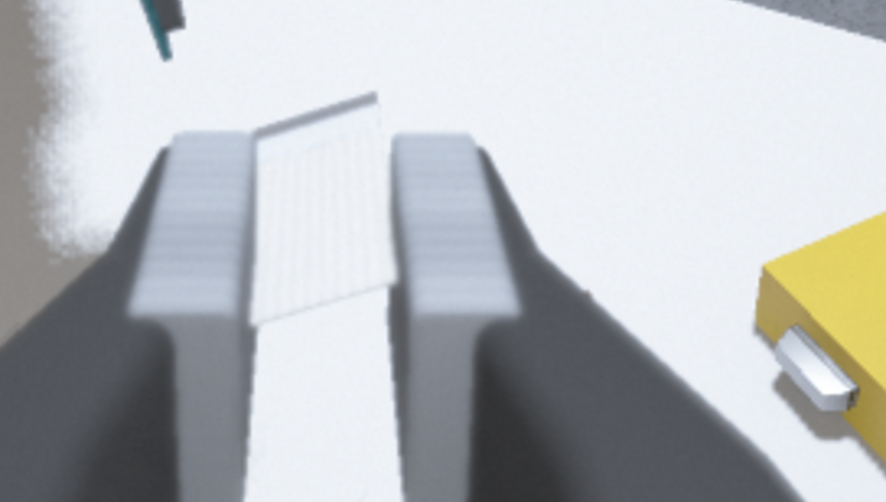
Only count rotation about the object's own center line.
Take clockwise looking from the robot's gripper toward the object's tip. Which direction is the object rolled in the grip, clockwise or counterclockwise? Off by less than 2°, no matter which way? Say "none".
counterclockwise
